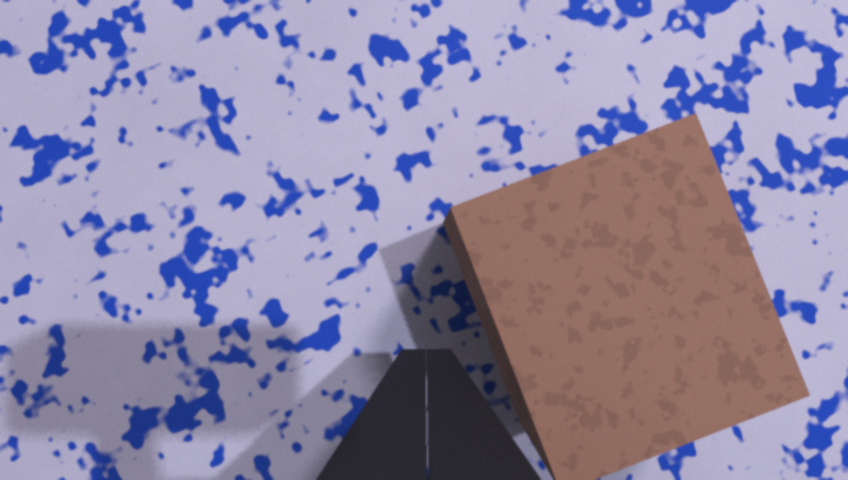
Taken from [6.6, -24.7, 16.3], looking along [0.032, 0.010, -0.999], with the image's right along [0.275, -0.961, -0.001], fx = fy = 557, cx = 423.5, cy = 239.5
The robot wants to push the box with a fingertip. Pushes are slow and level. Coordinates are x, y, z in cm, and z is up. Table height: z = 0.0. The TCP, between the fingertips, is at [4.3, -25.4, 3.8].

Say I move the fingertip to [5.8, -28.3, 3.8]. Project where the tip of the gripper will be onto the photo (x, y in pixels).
[569, 337]

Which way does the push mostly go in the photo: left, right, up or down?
right

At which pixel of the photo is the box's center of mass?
[592, 293]

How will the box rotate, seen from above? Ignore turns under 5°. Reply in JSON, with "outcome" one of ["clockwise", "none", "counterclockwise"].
{"outcome": "counterclockwise"}
